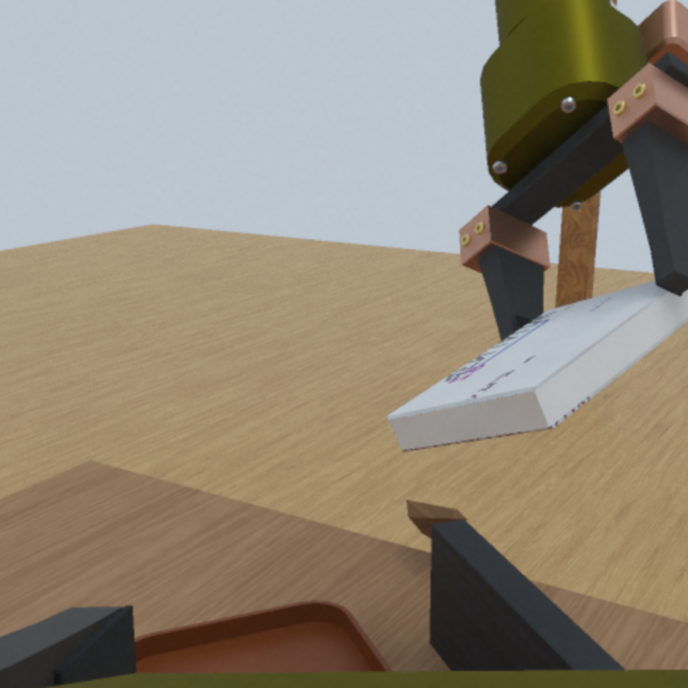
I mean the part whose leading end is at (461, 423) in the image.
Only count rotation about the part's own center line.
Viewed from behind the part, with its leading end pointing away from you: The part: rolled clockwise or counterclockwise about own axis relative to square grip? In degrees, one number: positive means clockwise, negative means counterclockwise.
-15
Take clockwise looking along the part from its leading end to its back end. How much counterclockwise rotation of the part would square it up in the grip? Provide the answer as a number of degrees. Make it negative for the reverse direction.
15
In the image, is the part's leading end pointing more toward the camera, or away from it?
Toward
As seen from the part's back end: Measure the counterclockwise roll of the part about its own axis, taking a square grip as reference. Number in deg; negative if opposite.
15
